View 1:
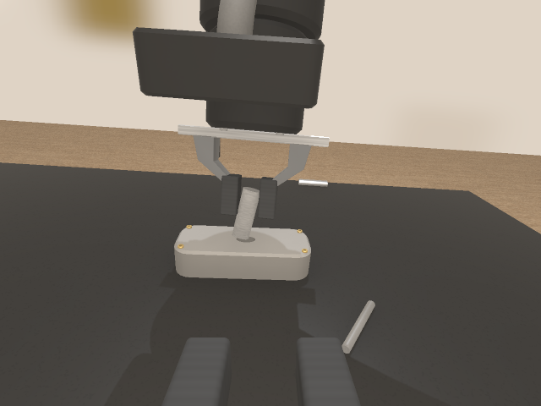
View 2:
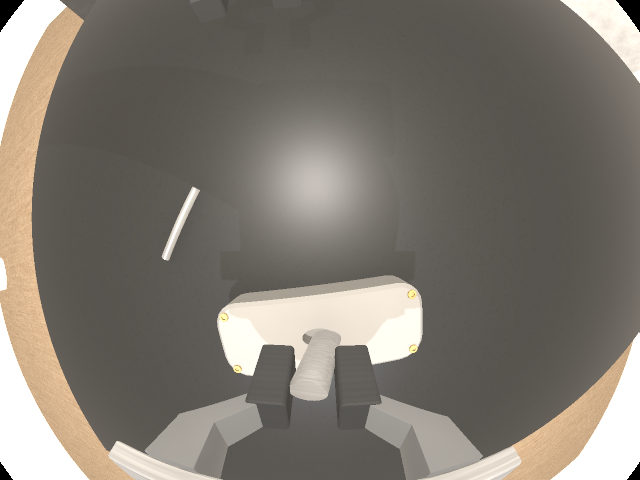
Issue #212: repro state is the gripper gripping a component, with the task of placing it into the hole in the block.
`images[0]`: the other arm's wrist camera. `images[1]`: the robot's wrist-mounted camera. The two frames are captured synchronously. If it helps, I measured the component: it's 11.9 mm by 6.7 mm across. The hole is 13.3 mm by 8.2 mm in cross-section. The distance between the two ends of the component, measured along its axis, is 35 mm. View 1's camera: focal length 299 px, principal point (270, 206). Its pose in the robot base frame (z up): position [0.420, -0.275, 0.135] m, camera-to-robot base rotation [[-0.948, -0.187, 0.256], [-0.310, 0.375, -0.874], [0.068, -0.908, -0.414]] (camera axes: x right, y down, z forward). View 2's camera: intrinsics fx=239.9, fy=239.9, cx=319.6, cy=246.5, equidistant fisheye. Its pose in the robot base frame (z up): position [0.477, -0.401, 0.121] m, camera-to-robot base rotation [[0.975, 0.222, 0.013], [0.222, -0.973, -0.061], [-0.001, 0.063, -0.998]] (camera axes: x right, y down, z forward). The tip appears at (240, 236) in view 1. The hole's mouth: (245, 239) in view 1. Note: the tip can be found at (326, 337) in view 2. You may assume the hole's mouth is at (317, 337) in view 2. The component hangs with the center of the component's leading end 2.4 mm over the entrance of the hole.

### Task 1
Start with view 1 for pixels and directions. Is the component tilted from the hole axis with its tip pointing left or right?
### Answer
left

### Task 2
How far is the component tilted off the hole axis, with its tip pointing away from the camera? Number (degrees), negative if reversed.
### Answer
-1

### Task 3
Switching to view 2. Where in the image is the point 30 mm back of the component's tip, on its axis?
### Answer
(311, 381)

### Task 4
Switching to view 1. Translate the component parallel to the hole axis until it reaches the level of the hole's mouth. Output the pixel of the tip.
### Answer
(240, 239)

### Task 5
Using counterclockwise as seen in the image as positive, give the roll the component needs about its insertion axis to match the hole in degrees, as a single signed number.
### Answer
8

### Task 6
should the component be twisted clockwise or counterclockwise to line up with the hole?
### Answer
counterclockwise

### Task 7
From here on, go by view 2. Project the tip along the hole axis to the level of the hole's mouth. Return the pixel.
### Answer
(326, 334)

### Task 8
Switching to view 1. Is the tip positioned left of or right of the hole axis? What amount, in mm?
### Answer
left, 3.9 mm

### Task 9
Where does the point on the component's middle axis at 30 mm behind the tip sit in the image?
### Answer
(250, 197)

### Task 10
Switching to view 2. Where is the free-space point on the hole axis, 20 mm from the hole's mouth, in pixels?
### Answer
(317, 360)

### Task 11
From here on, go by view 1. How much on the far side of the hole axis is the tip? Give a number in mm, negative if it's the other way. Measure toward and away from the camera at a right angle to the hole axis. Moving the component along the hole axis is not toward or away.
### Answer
-0.5

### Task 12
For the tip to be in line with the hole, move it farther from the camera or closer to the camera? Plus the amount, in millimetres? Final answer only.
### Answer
farther, 0.5 mm

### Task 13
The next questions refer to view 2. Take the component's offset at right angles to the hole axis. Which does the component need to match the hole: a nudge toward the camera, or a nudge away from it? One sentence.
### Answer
It needs a nudge away from the camera.

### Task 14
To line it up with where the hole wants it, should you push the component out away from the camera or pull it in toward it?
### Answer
Push out

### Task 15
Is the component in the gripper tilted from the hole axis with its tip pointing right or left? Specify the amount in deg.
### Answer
right, 10 degrees

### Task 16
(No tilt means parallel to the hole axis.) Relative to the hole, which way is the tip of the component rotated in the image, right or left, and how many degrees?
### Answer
Right, 10 degrees
